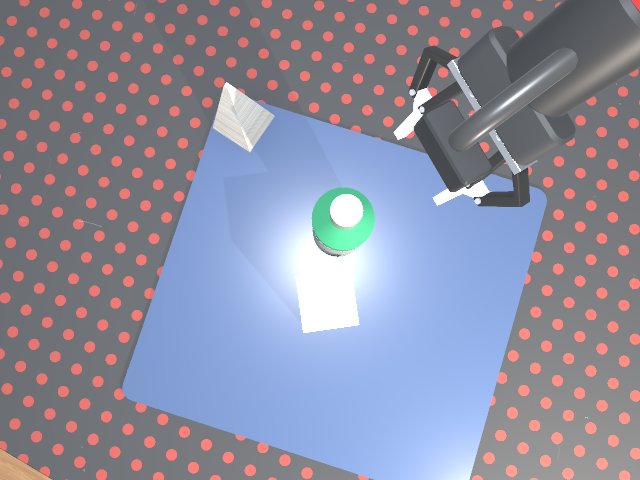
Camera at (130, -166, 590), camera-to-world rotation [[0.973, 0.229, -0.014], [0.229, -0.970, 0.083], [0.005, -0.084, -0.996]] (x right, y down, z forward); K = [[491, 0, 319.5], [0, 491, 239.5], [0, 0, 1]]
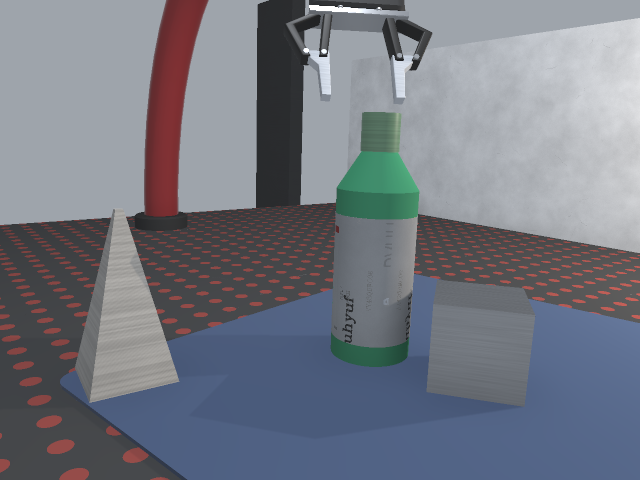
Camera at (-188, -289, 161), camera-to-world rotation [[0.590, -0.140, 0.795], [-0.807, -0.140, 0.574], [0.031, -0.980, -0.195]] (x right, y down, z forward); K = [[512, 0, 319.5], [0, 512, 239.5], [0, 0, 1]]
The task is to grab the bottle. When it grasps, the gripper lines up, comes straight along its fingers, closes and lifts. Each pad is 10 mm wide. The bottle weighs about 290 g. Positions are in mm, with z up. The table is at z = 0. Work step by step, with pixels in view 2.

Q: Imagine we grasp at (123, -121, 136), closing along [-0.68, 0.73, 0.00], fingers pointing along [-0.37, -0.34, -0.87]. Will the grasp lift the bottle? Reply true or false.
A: Open fingertips: (349, 176) and (428, 178)
Their height above the table: 136 mm
Way in: clear.
The fingers overlap it by 53 mm from their tips.
Width at the pads: 27 mm
Once gripped, the pads press on it head-on.
Weight: about 290 g
Center of mass: (374, 257)
The pads can hold that.
Answer: true
